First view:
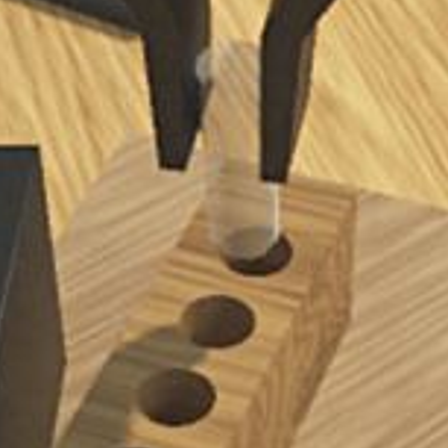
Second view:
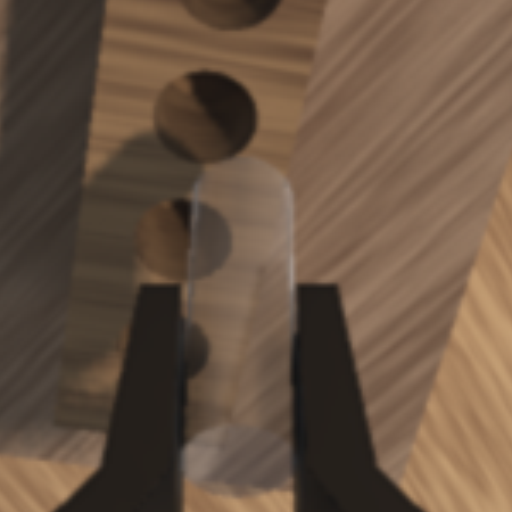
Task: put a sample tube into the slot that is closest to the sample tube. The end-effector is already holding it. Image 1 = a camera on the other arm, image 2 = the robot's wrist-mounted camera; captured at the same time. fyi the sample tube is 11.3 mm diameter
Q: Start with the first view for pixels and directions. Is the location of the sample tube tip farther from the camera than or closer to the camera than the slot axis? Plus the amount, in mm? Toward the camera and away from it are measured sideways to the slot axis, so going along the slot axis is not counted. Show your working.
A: The first view: tip at (245, 234), slot at (217, 321)
The second view: tip at (242, 191), slot at (205, 118)
Let g be the gap along the axis, d the offset away from the first view's camera, and s the offset to the right in the first view
s ≈ 4.8 mm
In the first view it looks 14.3 mm out along the axis: 0.71 g + 0.7 d - 0.01 s = 14.3
In the second view it looks 8.2 mm out along the axis: 0.48 g - 0.85 d - 0.22 s = 8.2
Solving: g = 19.9 mm, d = 0.3 mm
Answer: farther, 0.3 mm
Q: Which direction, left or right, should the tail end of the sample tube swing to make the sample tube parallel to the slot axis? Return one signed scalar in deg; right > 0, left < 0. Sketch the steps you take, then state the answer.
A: Tip at (245, 234)
30 mm back along its center line: (236, 111)
If it were straight, that would be at (244, 90)
The difference has a component of 8.5 px left
At about 6.48 px/mm, that's 8.5 / 6.48 = 1.3 mm
Its tail end leans asin(1.3 / 30) = 2° that way, so its tip points right
Answer: 2
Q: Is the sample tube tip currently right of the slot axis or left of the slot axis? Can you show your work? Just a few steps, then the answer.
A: Tip at (245, 234), slot at (217, 321)
Gap along the axis ≈ 19.8 mm
Pushed straight in, it lands at (245, 319)
Its miss has a component of 28.0 px right
Scale that way ≈ 5.81 px/mm
Offset = 28.0 / 5.81 = 4.8 mm
Answer: right
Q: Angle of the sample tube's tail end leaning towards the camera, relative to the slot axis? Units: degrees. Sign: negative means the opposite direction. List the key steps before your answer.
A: Tip at (245, 234)
30 mm back along its center line: (236, 111)
If it were straight, that would be at (244, 90)
The difference has a component of 18.6 px closer to the camera
At about 4.06 px/mm, that's 18.6 / 4.06 = 4.6 mm
Its tail end leans asin(4.6 / 30) = 9° that way, so its tip points farther from the camera
Answer: 9
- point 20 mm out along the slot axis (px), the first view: (216, 235)
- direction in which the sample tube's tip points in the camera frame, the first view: [0.00, 0.61, 0.79]
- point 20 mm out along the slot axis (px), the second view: (202, 203)
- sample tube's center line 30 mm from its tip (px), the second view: (239, 386)
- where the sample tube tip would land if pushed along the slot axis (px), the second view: (242, 108)
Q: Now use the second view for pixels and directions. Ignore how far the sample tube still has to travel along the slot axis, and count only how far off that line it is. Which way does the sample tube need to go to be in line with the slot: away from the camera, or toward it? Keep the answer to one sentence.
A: It needs to go away from the camera.
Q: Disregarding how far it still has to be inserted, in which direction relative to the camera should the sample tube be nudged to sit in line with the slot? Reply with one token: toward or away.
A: away
